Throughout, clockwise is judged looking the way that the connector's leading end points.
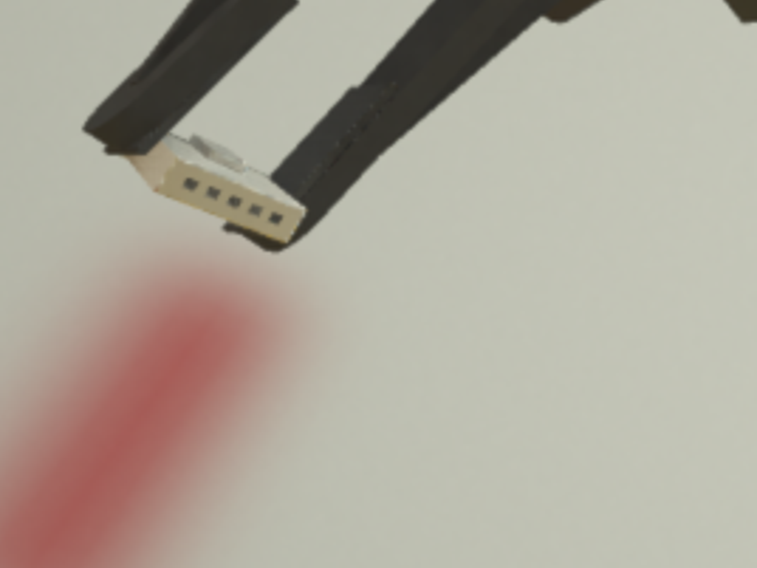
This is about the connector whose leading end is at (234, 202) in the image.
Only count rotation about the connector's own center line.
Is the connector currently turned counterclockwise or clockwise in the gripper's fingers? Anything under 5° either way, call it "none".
clockwise
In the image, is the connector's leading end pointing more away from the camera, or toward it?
toward
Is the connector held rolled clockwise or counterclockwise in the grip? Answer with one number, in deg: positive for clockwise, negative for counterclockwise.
13
